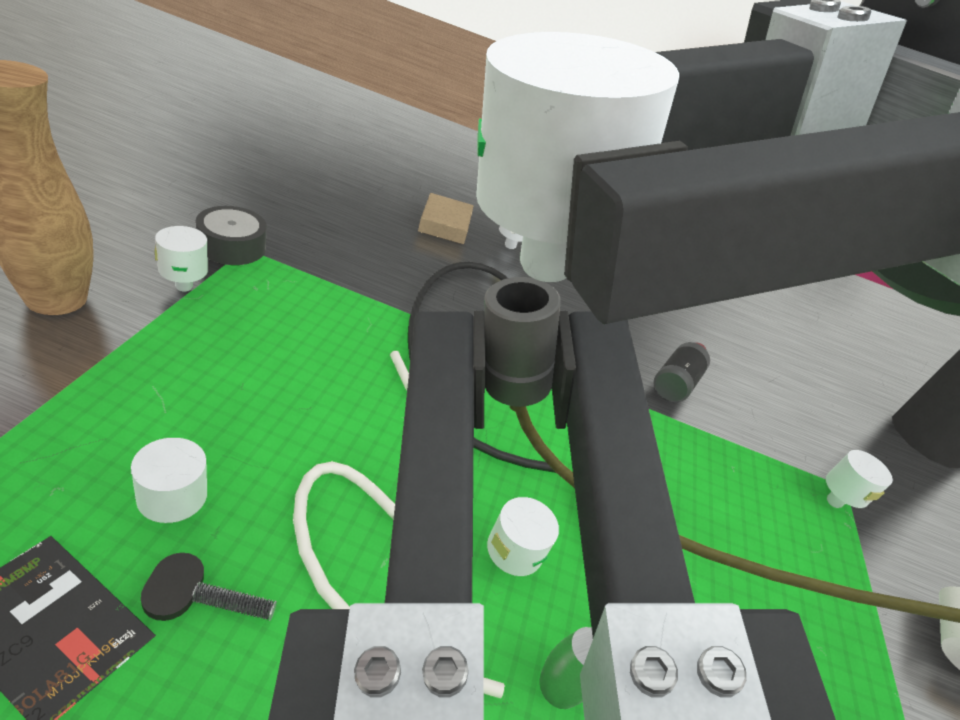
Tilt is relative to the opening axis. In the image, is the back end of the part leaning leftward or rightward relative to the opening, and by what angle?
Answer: Rightward, 4°
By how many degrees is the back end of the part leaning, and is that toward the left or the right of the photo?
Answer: 4°, toward the right.
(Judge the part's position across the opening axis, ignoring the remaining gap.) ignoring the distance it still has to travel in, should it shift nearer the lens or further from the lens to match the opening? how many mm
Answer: further from the lens, 3.2 mm
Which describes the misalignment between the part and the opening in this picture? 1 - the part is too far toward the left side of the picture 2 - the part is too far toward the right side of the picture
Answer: 2
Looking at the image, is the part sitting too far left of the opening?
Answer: No
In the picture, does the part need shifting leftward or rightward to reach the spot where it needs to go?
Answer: It needs shifting leftward.
